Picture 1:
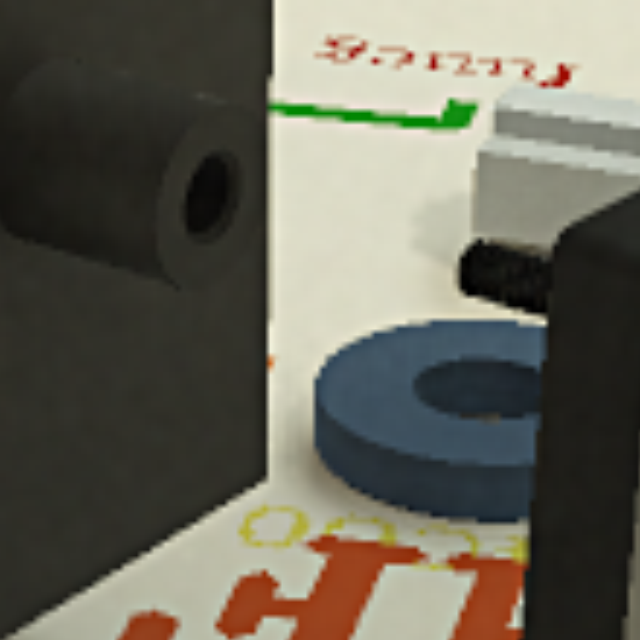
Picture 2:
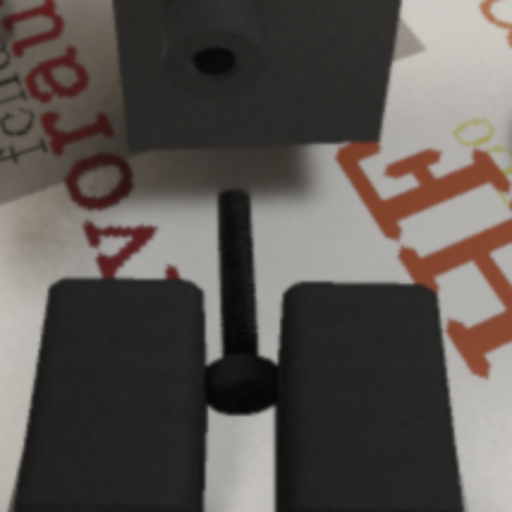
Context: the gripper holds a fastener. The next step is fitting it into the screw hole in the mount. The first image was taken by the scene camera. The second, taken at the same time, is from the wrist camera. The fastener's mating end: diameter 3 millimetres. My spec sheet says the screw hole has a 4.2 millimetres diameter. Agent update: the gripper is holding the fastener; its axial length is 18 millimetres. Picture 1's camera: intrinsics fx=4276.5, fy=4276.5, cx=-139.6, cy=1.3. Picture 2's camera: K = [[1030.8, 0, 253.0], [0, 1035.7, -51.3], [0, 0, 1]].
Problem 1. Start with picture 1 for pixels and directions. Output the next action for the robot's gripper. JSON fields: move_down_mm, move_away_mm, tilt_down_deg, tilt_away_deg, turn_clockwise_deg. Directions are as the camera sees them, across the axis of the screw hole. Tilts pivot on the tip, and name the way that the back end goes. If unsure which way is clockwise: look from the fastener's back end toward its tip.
{"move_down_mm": 0.3, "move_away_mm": -1.3, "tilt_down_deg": 0, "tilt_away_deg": 0, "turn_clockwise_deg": 0}

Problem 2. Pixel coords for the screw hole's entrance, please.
[213, 197]

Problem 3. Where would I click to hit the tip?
[471, 267]

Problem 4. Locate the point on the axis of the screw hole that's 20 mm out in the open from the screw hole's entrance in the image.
[546, 294]

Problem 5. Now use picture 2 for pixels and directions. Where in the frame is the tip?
[233, 197]

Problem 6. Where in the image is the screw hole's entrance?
[214, 65]

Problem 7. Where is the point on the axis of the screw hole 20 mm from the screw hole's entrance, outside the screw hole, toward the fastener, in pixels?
[221, 248]

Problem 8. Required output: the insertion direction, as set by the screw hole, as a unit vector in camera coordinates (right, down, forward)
[-0.06, -0.67, 0.74]

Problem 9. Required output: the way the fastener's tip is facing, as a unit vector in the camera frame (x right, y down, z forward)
[-0.05, -0.67, 0.74]

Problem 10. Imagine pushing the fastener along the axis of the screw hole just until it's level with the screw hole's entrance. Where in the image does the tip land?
[227, 67]

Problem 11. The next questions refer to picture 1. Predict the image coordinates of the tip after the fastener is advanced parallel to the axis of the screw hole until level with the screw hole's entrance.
[227, 196]
